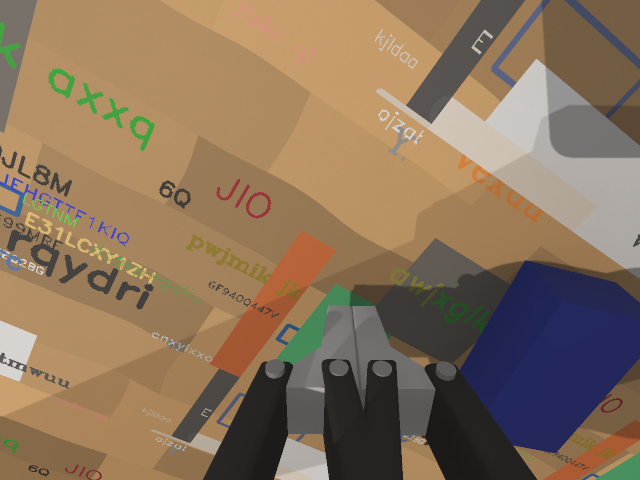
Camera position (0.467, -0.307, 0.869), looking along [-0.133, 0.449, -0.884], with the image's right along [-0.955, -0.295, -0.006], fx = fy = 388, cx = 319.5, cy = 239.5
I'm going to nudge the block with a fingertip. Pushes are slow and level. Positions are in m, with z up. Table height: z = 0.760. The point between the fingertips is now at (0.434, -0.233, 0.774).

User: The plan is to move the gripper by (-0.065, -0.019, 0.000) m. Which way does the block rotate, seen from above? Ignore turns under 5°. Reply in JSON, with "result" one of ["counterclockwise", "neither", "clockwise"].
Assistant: {"result": "clockwise"}
